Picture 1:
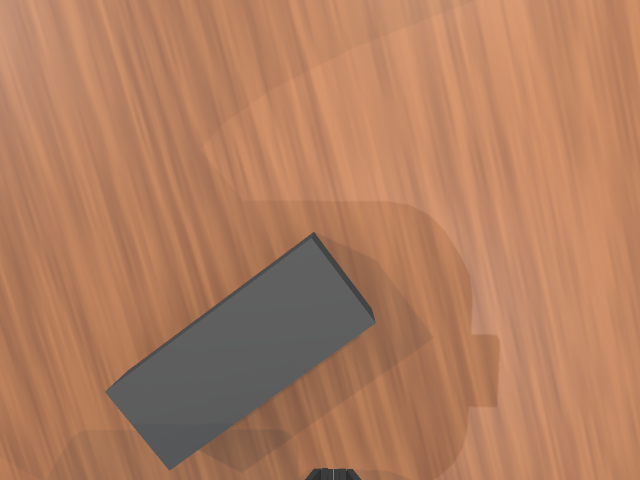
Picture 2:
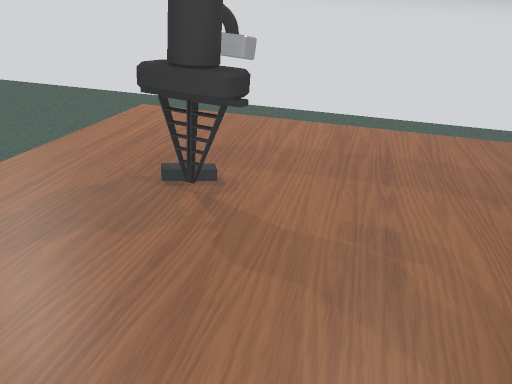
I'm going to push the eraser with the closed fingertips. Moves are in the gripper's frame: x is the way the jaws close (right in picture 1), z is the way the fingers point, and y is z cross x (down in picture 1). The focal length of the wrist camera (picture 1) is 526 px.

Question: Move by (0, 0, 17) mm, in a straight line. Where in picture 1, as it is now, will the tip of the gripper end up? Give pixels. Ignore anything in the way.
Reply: (333, 440)

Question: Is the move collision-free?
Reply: No

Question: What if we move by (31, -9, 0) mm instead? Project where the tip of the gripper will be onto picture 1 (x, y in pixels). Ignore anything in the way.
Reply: (466, 445)
